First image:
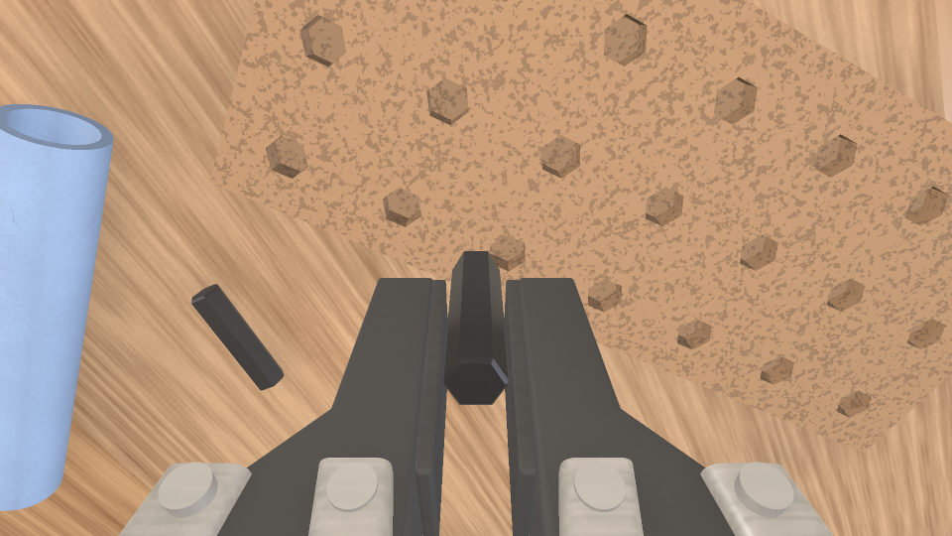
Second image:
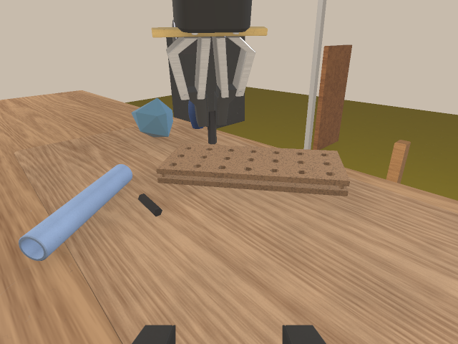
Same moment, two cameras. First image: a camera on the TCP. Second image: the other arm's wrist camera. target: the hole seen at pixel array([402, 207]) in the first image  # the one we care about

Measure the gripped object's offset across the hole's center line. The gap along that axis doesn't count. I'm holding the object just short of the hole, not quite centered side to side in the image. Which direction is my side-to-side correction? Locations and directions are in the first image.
Leftward.
